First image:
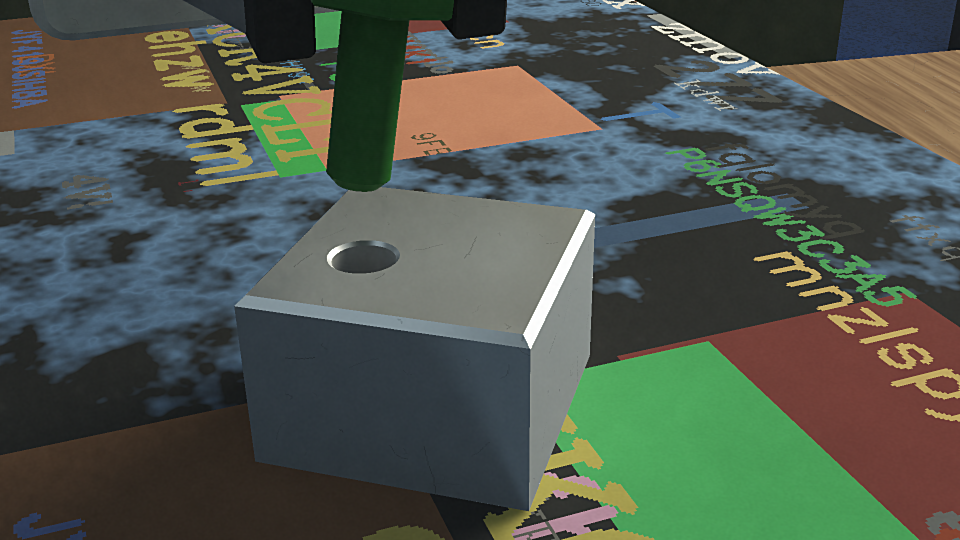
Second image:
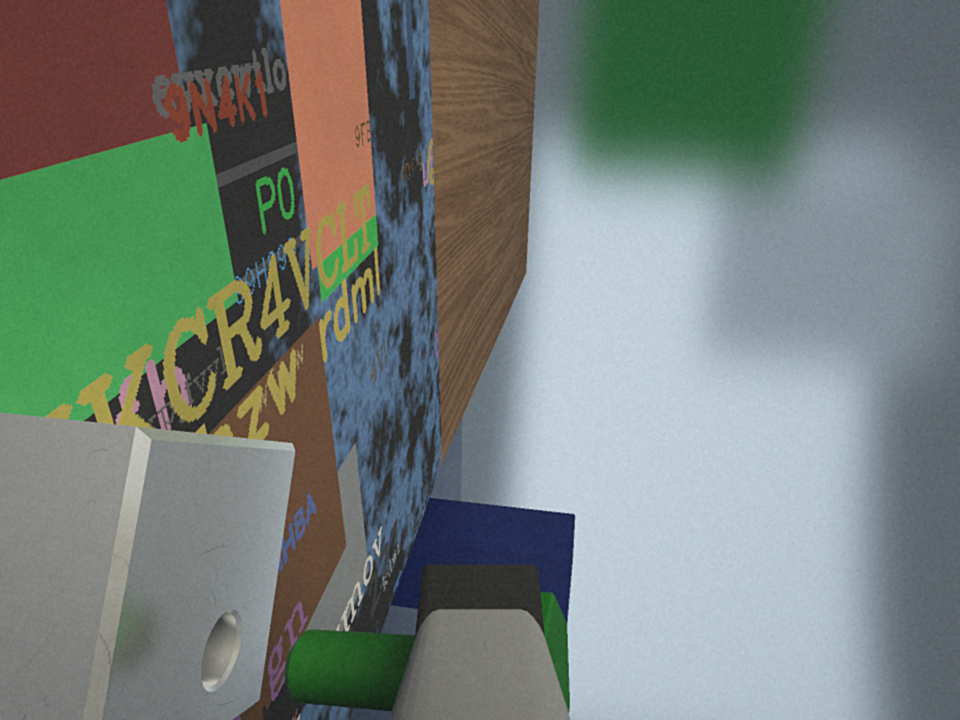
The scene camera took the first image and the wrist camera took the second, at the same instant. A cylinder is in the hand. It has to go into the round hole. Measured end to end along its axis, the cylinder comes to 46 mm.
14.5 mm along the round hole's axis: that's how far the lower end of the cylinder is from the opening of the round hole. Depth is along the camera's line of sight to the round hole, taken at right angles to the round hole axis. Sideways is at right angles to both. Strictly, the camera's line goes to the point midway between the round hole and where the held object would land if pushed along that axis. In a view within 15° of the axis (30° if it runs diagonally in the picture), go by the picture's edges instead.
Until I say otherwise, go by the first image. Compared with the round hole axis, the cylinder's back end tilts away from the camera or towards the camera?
away
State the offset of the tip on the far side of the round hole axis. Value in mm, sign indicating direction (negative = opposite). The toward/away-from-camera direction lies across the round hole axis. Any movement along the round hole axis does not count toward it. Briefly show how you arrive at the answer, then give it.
The first image: tip at (357, 184), round hole at (363, 256)
The second image: tip at (296, 664), round hole at (222, 649)
Let g be the gap along the axis, d the offset away from the first image's camera, and s the offset to the right in the first image
s ≈ -0.2 mm
In the first image it looks 13.2 mm out along the axis: 0.89 g + 0.45 d = 13.2
In the second image it looks 12.9 mm out along the axis: 0.9 g - 0.32 d - 0.28 s = 12.9
Solving: g = 14.5 mm, d = 0.7 mm
Answer: 0.7
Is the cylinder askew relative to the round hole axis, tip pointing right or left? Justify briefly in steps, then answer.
Tip at (357, 184)
30 mm back along its center line: (375, 21)
If it were straight, that would be at (345, 23)
The difference has a component of 29.4 px right
At about 5.82 px/mm, that's 29.4 / 5.82 = 5.1 mm
Its back end leans asin(5.1 / 30) = 10° that way, so its tip points left
Answer: left
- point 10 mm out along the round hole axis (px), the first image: (360, 208)
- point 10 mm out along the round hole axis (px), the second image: (274, 657)
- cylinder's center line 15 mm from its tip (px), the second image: (374, 670)
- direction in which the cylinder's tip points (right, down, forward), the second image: [-0.96, 0.06, 0.27]
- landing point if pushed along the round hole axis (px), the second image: (220, 653)
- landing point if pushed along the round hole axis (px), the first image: (362, 254)
